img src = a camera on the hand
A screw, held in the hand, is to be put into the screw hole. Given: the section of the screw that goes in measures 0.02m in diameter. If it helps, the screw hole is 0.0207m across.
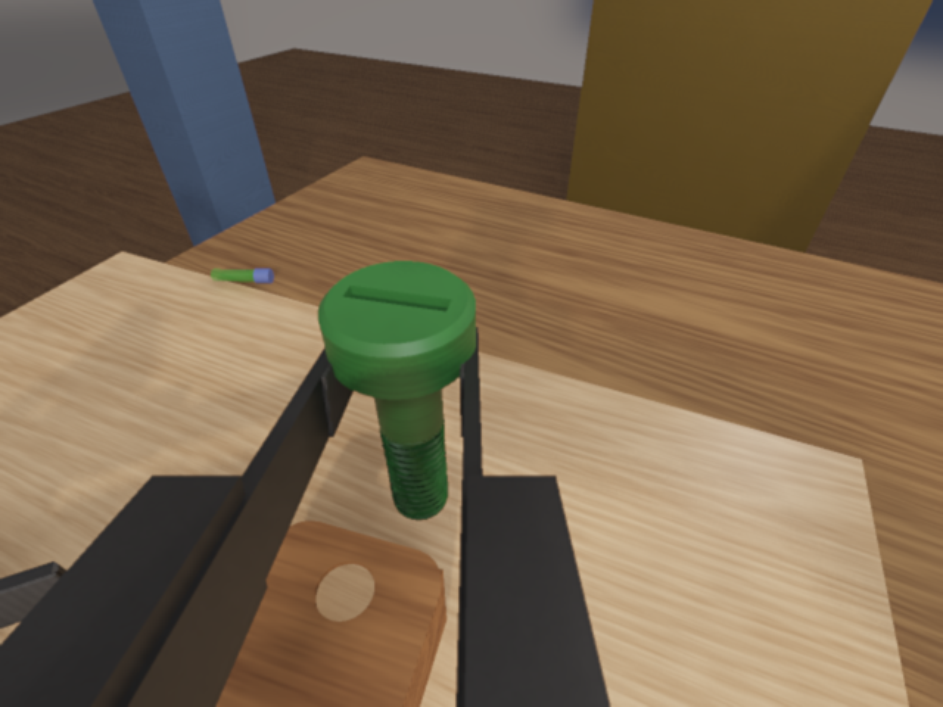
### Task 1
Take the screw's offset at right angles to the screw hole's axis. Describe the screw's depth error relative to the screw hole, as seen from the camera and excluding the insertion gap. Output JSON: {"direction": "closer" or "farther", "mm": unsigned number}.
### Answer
{"direction": "farther", "mm": 12.1}
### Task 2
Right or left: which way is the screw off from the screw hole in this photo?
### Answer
It's off to the right.
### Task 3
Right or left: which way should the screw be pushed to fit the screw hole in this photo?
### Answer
It should be pushed to the left.
